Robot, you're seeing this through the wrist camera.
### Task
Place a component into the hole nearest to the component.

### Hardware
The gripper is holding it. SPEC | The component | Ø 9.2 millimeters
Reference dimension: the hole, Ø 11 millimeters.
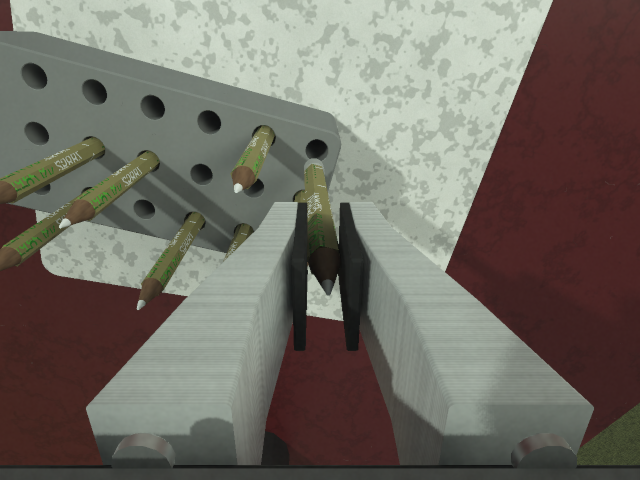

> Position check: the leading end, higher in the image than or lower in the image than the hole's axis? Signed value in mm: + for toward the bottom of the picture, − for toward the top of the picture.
4.5

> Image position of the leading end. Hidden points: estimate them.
(313, 167)

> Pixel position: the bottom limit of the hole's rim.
(316, 162)

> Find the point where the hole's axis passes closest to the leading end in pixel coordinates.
(317, 158)

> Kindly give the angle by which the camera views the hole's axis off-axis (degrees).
14.0 degrees

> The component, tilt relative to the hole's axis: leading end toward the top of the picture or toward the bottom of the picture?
Down

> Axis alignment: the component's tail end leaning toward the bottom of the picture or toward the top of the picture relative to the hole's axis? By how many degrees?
Up, 3.0 degrees

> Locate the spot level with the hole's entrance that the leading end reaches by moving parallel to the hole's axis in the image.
(313, 160)

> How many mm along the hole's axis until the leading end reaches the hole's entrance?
Unclear when looking along the axis: roughly 0 to 18 mm. A side view would settle it.

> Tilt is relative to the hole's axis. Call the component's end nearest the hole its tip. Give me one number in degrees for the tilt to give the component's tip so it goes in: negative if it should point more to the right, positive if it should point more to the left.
-1.5°

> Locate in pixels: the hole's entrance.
(316, 151)

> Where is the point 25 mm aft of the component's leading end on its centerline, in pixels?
(315, 181)
